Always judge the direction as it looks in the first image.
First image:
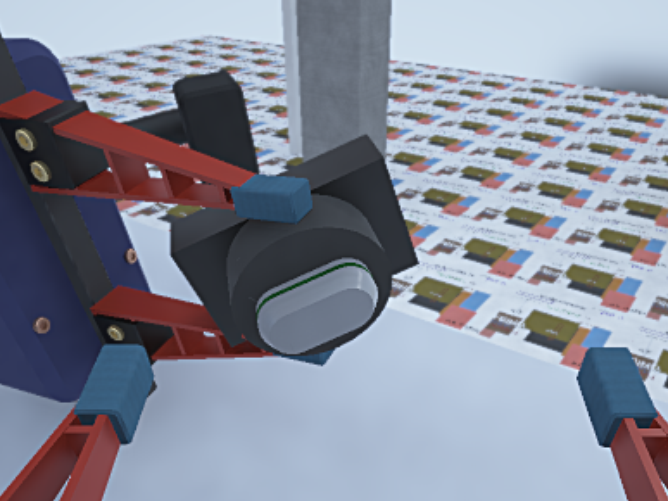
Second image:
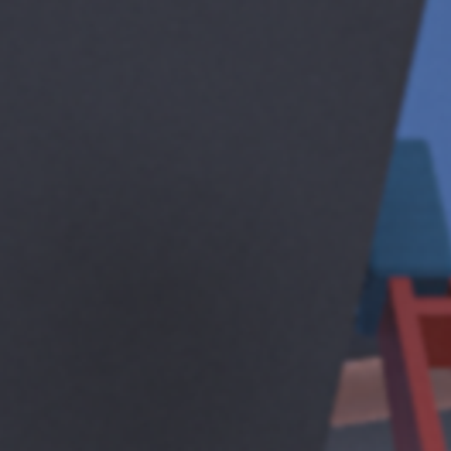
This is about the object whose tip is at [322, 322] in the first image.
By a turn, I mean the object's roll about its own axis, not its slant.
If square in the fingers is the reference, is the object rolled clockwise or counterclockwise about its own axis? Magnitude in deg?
Counterclockwise, 14°
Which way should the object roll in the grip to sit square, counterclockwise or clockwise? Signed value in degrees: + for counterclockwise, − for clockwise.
-14
